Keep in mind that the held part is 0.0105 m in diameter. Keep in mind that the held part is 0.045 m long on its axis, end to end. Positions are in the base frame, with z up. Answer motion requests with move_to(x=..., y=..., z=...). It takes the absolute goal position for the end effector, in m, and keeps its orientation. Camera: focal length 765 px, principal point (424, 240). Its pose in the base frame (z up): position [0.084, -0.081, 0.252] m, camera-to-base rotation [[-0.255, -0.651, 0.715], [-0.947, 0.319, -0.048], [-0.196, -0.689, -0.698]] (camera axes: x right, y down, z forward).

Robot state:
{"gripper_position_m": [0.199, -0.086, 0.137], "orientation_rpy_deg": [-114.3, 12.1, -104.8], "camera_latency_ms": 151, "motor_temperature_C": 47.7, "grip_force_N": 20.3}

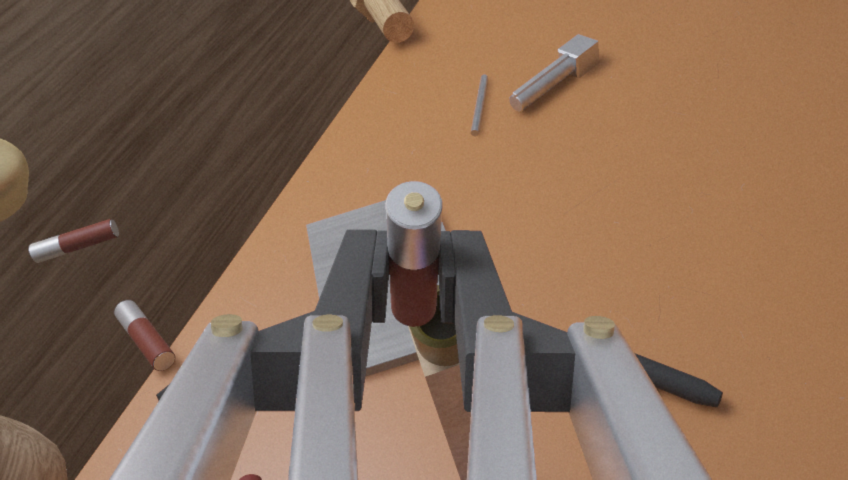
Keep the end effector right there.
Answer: move_to(x=0.199, y=-0.086, z=0.137)
